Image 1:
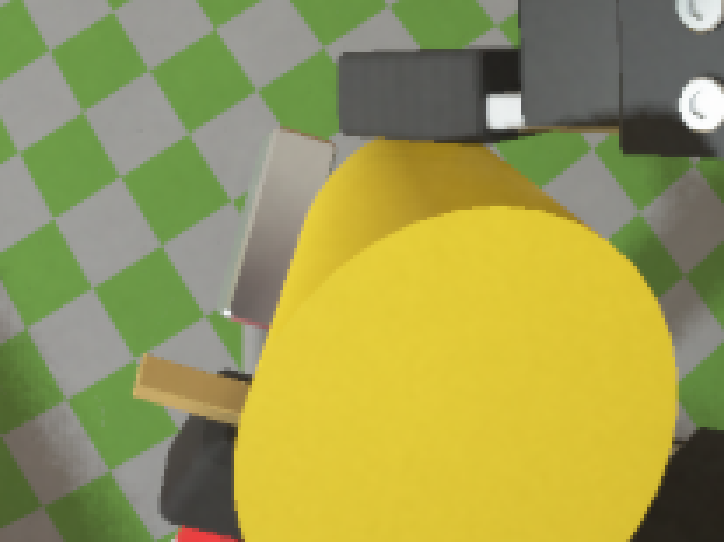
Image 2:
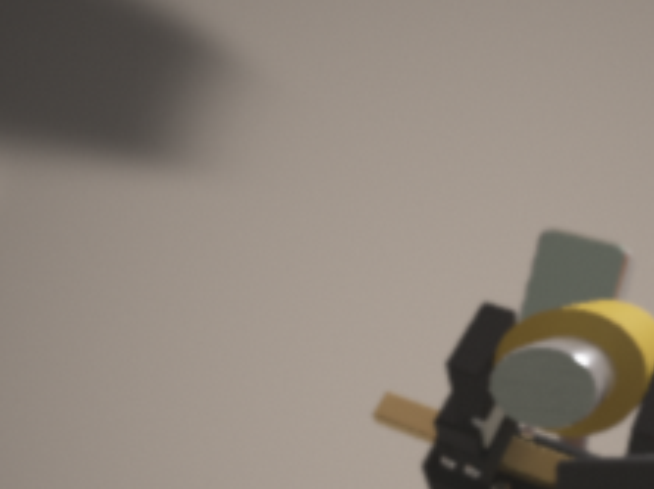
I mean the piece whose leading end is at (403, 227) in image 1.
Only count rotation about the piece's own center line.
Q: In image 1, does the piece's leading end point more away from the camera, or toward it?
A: Away
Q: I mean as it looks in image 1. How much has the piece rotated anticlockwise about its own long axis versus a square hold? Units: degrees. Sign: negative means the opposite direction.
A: -15.4
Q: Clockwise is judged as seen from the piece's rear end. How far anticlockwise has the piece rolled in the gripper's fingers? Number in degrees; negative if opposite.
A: -15.4
